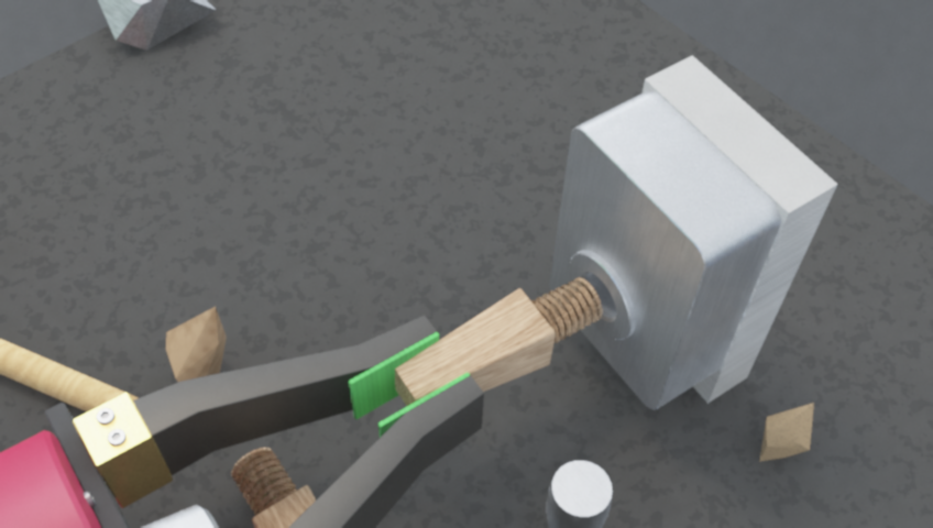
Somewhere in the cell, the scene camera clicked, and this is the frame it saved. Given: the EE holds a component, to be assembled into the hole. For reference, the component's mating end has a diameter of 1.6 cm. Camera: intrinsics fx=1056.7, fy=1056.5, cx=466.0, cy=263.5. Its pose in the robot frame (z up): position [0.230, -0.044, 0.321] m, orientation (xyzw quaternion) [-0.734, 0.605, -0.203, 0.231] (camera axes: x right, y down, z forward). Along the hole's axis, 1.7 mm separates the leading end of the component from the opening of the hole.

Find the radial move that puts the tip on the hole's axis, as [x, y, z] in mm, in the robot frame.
[-1.7, -1.7, 2.4]
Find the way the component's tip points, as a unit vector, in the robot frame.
[0.68, -0.73, -0.02]
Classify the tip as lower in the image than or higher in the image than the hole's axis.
higher
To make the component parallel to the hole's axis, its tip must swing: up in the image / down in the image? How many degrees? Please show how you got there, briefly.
Tip at [588, 298]
50 mm back along its center line: [459, 366]
If it were straight, that would be at [462, 371]
The difference has a component of 6.0 px up in the image
At about 3.22 px/mm, that's 6.0 / 3.22 = 1.9 mm
Its back end leans asin(1.9 / 50) = 2° that way, so its tip points down in the image
So: up, 2°
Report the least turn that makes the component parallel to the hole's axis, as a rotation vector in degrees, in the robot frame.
[-1, -1, 2]
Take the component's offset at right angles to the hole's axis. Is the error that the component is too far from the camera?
Yes
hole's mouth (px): [598, 297]
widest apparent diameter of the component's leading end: 44 px
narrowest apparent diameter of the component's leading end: 19 px
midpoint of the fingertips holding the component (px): [453, 371]
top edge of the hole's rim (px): [585, 275]
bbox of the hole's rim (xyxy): [582, 274, 614, 319]
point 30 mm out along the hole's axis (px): [523, 340]
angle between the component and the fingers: 2°
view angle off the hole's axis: 65°
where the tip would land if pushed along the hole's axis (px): [592, 296]
